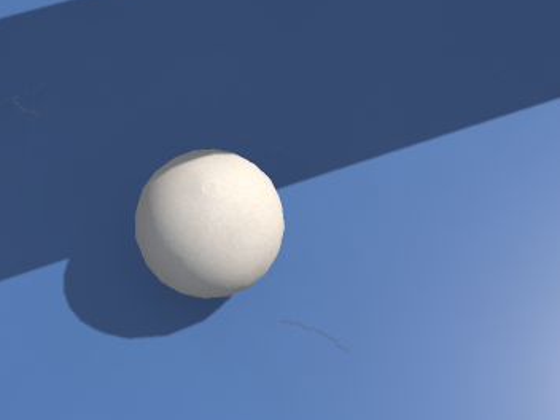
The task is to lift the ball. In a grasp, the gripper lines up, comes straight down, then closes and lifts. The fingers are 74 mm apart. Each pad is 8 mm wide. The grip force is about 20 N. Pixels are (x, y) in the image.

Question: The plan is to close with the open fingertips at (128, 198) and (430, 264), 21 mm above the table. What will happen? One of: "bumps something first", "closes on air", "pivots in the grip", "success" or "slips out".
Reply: success
